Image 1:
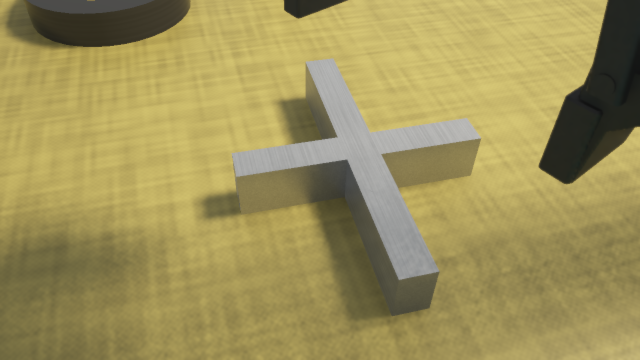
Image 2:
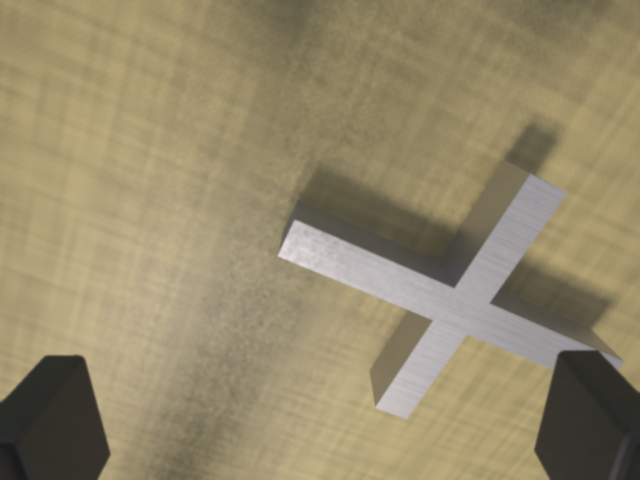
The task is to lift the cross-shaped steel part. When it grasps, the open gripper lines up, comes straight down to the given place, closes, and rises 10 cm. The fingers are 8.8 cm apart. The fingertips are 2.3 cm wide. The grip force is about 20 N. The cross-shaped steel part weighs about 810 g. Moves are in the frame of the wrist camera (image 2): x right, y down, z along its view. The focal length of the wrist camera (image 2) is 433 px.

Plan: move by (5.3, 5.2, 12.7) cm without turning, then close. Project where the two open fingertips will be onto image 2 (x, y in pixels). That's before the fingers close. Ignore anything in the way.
(339, 412) and (518, 410)

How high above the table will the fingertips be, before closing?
1.2 cm

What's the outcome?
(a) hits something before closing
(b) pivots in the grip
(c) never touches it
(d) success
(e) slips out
e

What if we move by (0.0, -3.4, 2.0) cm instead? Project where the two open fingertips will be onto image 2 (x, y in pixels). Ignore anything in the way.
(142, 237) and (501, 233)

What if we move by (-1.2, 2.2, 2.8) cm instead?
(110, 448) and (444, 445)
